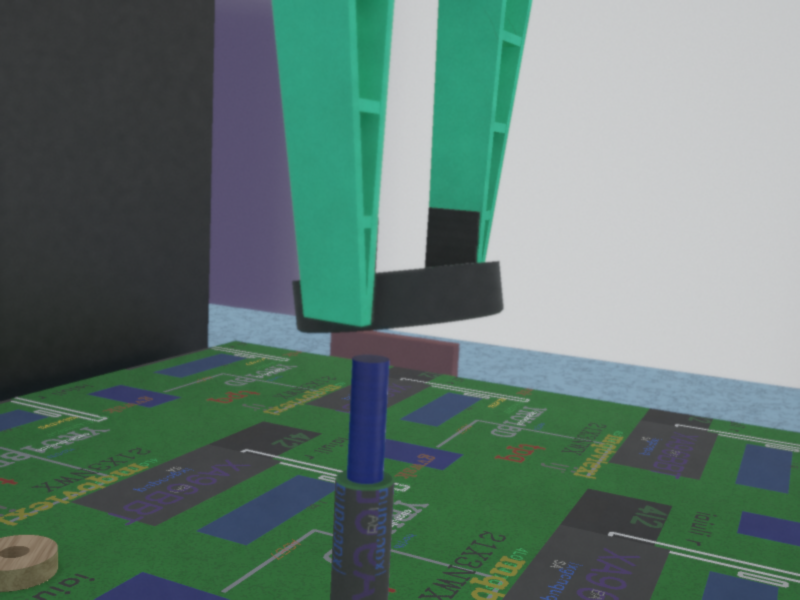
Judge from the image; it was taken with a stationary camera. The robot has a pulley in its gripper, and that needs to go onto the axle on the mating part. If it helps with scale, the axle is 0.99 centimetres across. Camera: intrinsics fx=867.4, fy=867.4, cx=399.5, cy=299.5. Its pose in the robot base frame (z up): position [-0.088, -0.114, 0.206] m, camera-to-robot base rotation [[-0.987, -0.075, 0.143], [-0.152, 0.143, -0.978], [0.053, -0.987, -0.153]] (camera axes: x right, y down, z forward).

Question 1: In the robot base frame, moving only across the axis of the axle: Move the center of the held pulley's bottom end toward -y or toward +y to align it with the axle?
-y
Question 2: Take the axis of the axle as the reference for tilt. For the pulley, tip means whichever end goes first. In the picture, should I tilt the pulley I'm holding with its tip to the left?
Yes
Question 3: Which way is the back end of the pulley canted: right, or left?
It's canted left.
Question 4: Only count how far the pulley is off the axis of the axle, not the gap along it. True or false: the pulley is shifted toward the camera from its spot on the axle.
True
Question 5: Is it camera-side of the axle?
Yes.
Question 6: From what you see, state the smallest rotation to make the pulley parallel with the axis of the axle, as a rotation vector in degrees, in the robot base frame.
[-5, -10, 0]
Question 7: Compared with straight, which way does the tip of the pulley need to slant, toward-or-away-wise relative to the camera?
Away from the camera
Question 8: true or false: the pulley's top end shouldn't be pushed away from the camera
true
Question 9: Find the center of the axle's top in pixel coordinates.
(370, 358)
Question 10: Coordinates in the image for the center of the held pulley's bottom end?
(400, 321)
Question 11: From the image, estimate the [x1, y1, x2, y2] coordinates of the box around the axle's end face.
[352, 354, 389, 363]
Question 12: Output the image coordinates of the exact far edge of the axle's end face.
(371, 354)
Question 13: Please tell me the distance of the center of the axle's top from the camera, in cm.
22.9 cm
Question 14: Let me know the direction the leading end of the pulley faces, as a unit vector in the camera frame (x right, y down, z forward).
[0.10, 0.99, 0.04]
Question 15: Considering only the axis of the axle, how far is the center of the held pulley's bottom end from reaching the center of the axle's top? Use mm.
11.3 mm
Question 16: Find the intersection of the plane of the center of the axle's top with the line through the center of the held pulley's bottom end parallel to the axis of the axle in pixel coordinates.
(398, 364)
